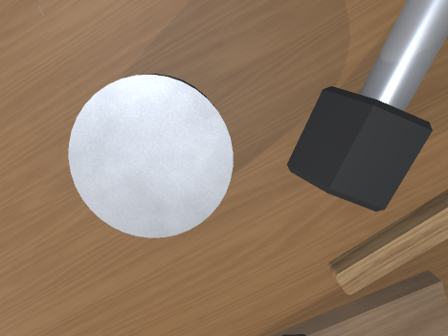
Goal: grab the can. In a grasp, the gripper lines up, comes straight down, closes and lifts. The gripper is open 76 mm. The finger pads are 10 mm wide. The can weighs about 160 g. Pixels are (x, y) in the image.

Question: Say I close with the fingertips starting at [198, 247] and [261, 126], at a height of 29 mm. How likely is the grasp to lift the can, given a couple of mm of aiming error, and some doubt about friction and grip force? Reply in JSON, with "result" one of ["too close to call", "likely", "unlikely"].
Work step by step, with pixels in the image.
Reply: Way in: clear.
The fingers overlap it by 6 mm from their tips.
They meet a corner or a slope.
That's too steep for friction to hold.
Answer: {"result": "unlikely"}
